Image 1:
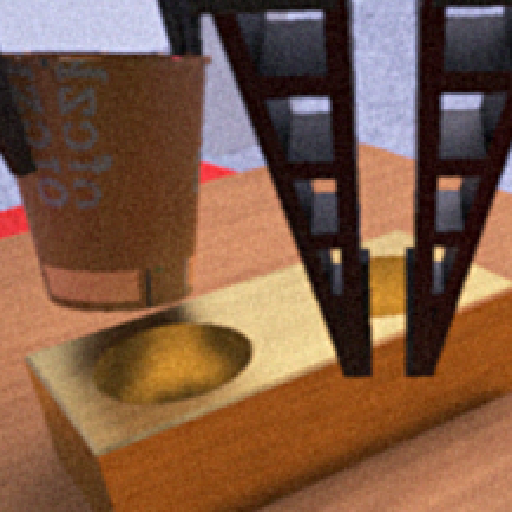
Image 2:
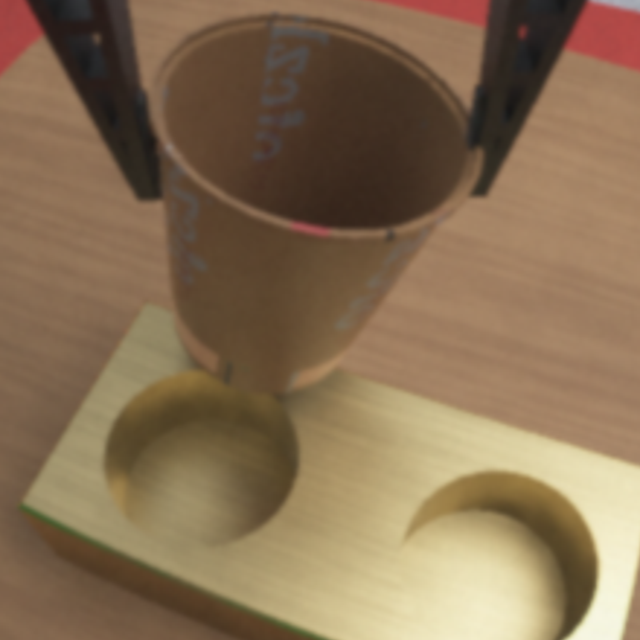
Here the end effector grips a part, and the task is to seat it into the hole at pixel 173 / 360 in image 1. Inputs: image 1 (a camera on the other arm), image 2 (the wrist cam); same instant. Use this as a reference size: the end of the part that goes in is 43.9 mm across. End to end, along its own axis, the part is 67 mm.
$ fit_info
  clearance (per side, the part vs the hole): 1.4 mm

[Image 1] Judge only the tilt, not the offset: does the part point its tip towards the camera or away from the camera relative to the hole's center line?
towards
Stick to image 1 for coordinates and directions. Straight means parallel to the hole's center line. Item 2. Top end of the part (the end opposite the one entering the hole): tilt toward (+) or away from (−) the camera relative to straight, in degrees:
-7°
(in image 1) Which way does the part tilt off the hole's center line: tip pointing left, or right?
left
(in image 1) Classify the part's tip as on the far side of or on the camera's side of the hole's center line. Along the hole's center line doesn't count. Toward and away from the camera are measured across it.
far side
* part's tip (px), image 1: [122, 291]
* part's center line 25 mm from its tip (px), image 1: [113, 209]
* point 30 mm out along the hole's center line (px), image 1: [150, 263]
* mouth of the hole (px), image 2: [200, 454]
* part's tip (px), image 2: [261, 316]
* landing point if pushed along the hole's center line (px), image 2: [262, 337]
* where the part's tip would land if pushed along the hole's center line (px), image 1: [129, 318]
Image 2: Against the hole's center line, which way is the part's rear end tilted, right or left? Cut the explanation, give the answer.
right
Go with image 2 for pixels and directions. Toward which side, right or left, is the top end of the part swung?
right
